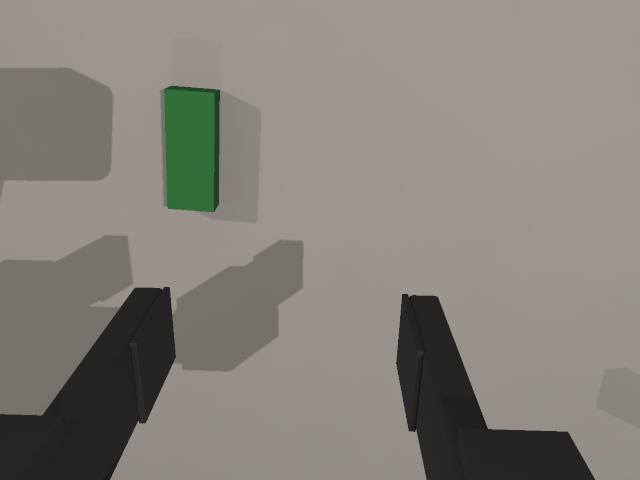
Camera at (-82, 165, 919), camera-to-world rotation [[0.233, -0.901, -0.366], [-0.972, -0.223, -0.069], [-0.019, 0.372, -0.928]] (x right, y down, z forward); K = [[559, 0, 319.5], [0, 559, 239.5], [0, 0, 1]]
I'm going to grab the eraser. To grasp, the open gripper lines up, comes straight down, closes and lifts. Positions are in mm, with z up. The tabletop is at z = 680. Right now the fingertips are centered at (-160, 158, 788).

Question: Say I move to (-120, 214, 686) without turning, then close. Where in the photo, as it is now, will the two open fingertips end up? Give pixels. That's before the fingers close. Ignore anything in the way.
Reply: (115, 81) and (265, 85)

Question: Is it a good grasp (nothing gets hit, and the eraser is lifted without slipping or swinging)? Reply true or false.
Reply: true
